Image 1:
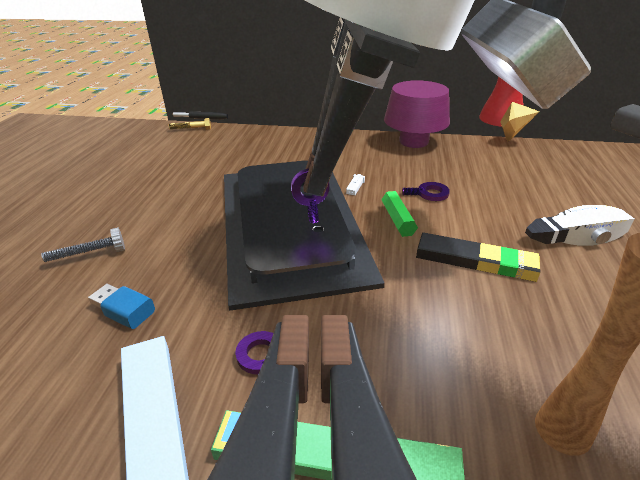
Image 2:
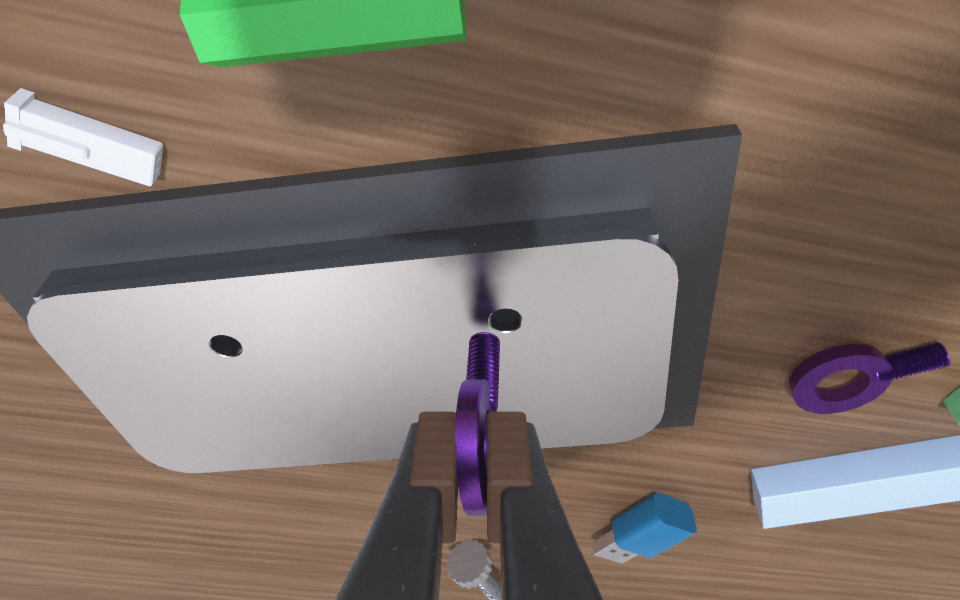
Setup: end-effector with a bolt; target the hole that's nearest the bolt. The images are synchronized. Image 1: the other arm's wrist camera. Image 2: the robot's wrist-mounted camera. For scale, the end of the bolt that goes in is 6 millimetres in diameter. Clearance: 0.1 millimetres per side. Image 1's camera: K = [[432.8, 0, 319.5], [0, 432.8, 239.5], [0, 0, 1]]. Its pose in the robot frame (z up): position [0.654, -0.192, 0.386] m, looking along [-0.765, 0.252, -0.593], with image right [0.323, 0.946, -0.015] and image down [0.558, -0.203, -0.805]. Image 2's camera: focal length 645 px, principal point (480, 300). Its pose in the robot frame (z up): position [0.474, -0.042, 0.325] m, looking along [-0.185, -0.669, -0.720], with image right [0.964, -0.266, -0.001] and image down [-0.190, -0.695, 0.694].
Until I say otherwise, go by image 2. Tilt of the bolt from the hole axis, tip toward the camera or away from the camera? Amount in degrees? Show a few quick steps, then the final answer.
If it were straight, the bolt would be seen about 48° from end-on
It's seen about 52° from end-on
Its rear end leans 52 - 48 = 4° away from the camera, so its tip points toward the camera
=> Toward, 4 degrees

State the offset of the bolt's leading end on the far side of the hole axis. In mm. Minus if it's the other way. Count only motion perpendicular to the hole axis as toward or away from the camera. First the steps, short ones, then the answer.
Image 2: tip at (484, 341), hole at (505, 320)
Image 1: tip at (314, 220), hole at (318, 229)
Let g be the gap along the axis, d the offset away from image 2's camera, and s the offset to the right in image 2
s ≈ -4.0 mm
In image 2 it looks 3.6 mm out along the axis: 0.72 g + 0.7 d + 0.02 s = 3.6
In image 1 it looks -2.3 mm across the axis (right is positive): -1.0 d + 0.08 s = -2.3
Solving: g = 3.2 mm, d = 2.0 mm
=> 2.0

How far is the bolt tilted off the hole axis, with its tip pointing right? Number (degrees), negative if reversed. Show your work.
Tip at (484, 341)
30 mm back along its center line: (476, 491)
If it were straight, that would be at (485, 484)
The difference has a component of 9.8 px left
At about 6.42 px/mm, that's 9.8 / 6.42 = 1.5 mm
Its rear end leans asin(1.5 / 30) = 3° that way, so its tip points right
=> 3
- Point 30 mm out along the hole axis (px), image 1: (317, 184)
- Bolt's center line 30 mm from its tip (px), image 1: (308, 174)
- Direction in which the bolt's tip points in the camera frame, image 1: [0.09, 0.83, 0.55]
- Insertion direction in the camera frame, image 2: [0.00, -0.69, 0.72]
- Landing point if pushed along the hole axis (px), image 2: (484, 328)
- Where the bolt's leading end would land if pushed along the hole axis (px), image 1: (314, 225)

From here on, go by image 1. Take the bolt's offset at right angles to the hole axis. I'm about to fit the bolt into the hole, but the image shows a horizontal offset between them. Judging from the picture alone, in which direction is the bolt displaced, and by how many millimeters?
Left, 2.3 mm.

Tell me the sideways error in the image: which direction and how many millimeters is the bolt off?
Left, 2.3 mm

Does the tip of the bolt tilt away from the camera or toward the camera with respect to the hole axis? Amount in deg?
Toward, 3 degrees
